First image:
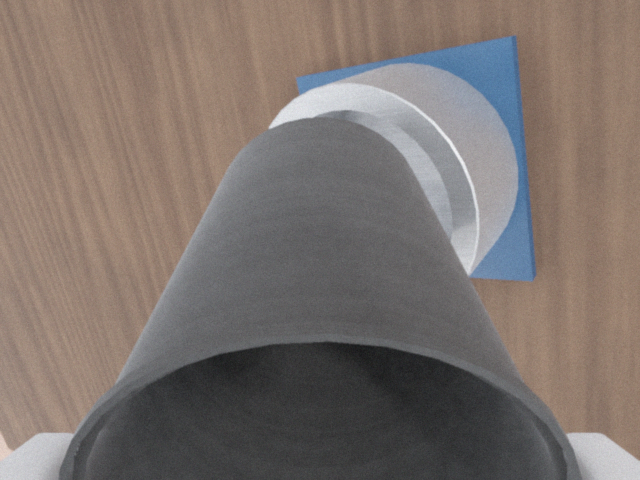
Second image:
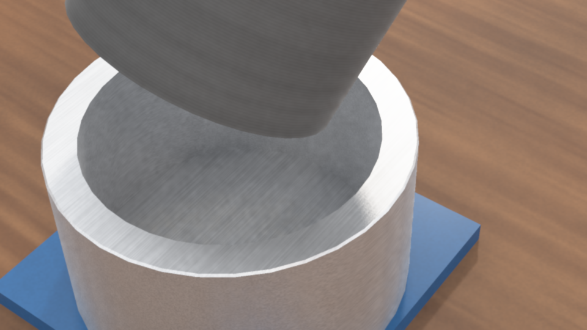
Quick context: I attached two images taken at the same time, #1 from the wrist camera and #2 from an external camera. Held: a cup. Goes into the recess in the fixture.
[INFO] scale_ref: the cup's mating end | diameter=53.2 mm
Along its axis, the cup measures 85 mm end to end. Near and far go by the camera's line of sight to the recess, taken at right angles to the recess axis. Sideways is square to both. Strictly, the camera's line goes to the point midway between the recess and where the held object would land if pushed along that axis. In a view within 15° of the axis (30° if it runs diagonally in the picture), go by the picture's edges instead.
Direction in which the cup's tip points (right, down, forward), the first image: [0.00, -0.52, 0.86]
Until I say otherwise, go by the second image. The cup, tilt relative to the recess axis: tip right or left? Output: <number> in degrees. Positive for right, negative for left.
-29
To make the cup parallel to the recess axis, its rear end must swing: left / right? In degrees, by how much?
Left, 29 degrees
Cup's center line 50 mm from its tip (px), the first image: [320, 344]
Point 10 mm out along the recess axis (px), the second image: [226, 90]
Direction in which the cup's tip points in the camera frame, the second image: [-0.44, 0.80, 0.40]
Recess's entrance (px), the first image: [354, 212]
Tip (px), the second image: [202, 54]
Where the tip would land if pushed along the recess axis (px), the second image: [209, 118]
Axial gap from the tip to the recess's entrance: 16.2 mm
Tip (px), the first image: [320, 215]
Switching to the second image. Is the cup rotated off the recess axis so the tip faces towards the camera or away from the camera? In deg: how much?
Towards, 16 degrees
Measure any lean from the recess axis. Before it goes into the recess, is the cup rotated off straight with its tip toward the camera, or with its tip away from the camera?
It's rotated with its tip toward the camera.
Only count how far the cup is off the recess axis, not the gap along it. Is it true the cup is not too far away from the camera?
No
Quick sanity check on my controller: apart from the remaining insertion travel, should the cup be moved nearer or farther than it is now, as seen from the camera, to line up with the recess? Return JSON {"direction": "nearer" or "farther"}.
{"direction": "nearer"}
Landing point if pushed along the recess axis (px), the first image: [350, 195]
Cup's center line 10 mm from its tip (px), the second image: [224, 8]
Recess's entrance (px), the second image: [229, 129]
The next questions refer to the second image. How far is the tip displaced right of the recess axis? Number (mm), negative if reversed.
-3.8
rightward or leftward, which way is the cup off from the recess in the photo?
leftward
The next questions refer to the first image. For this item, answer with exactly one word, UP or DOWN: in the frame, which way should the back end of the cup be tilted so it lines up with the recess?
UP
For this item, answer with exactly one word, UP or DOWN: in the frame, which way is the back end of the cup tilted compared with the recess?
DOWN
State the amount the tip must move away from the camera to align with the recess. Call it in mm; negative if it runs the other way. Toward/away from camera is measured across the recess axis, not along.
2.4
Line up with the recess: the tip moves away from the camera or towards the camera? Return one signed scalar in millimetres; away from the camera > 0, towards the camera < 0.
2.4
